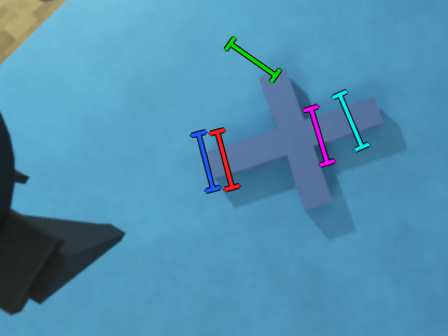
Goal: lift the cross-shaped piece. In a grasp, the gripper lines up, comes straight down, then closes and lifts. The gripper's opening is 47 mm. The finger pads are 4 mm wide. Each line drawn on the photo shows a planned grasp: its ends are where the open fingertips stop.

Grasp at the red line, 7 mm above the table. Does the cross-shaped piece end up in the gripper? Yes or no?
Yes
